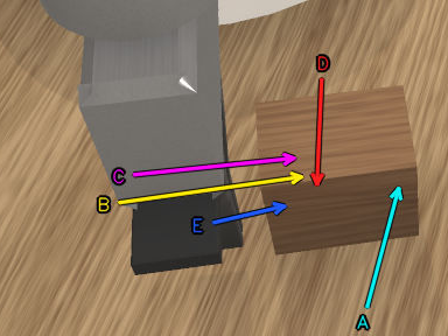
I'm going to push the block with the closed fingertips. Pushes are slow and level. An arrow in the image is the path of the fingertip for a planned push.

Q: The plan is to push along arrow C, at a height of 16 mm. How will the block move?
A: It slides, and turns clockwise by about 5° (seen from above).
